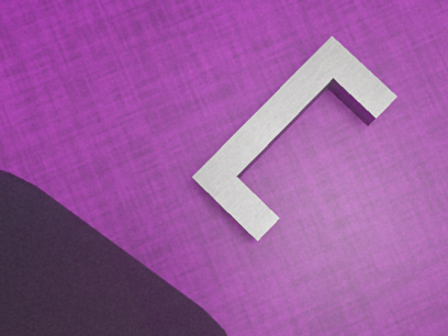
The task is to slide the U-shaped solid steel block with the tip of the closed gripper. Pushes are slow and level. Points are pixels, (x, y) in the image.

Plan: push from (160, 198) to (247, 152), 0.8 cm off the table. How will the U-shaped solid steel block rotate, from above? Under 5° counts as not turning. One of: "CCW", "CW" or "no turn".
no turn
